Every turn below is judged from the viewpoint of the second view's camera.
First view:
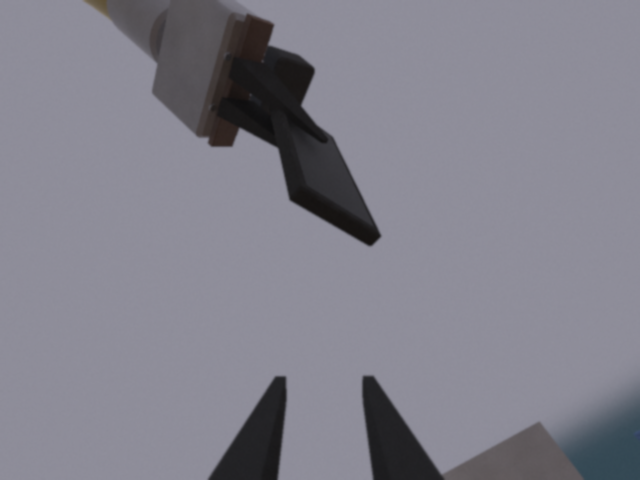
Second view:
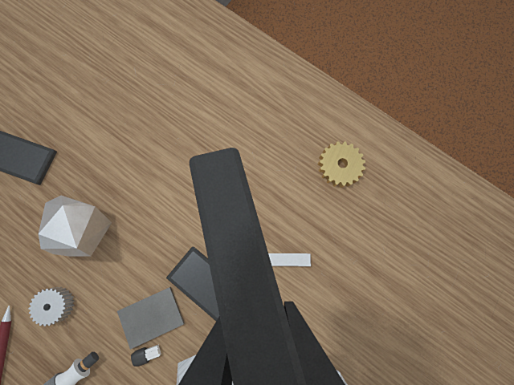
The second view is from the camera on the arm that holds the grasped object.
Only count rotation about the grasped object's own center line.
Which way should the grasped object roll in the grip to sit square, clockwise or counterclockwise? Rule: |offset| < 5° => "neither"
clockwise

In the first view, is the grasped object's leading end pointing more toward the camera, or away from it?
toward

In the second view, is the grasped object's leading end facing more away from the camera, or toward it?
away
